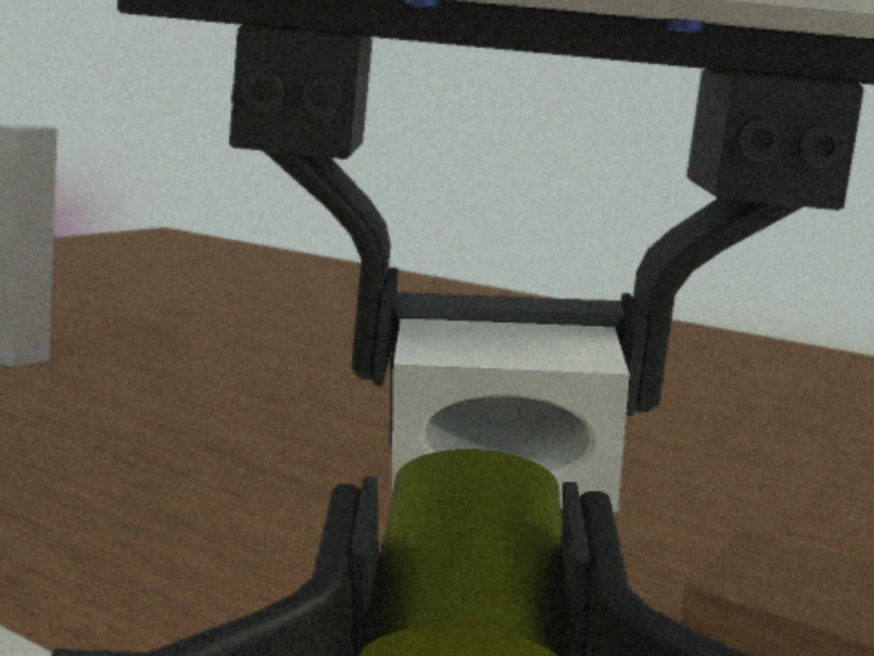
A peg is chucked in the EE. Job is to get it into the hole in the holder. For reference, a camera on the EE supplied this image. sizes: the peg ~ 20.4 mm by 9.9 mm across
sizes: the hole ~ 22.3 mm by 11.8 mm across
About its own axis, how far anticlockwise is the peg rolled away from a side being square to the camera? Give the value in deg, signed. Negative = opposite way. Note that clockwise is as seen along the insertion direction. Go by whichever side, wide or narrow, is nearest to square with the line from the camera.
3
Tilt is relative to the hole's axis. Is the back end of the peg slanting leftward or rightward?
It slants leftward.
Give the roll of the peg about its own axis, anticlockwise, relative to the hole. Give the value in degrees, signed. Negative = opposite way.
2
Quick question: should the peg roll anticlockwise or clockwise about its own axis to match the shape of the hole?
clockwise
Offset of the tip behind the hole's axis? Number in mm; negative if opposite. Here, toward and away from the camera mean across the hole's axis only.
-0.3
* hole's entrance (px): [506, 438]
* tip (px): [476, 484]
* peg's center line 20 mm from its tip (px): [469, 581]
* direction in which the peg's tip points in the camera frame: [0.13, -0.29, 0.95]
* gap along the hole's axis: 12.4 mm
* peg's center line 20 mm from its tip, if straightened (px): [476, 582]
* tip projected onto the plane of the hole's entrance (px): [475, 436]
